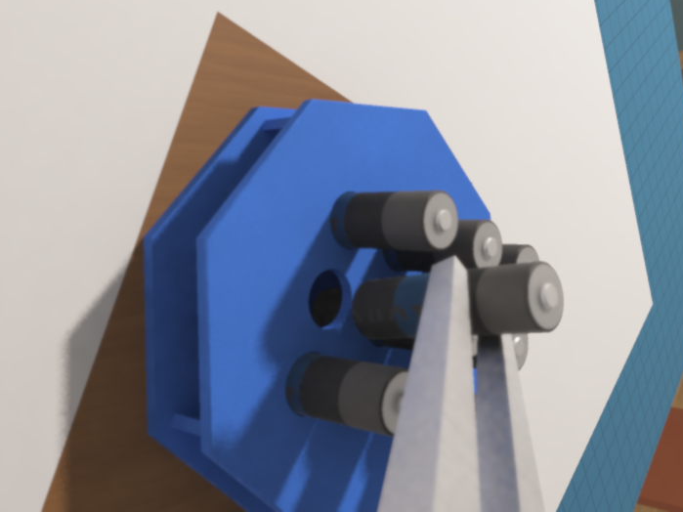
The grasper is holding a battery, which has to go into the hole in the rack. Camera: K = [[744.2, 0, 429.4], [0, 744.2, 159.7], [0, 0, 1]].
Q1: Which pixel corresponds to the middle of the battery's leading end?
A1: [372, 309]
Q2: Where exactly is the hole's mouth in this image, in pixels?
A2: [330, 299]
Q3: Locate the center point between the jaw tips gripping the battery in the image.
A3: [472, 292]
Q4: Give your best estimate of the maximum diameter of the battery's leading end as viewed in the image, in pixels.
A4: 59 px
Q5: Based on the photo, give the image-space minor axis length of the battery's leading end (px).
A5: 41 px
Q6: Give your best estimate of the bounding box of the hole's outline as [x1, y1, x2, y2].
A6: [308, 268, 351, 329]
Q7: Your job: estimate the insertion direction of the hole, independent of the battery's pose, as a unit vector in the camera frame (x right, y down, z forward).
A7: [-0.78, 0.05, 0.62]
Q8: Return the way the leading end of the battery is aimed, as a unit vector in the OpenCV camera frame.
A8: [-0.75, 0.18, 0.63]
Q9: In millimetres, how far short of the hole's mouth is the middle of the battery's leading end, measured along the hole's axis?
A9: 10 mm
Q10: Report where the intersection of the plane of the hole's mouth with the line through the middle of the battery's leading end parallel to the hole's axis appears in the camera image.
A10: [342, 306]
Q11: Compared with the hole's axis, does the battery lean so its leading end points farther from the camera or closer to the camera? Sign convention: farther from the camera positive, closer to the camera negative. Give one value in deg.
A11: 3.6
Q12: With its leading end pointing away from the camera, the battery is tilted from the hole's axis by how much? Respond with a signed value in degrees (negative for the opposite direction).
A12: 3.6
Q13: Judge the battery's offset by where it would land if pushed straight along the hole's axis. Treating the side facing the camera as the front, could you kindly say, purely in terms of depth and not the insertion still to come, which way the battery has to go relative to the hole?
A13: Toward the front
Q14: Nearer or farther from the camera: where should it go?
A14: nearer
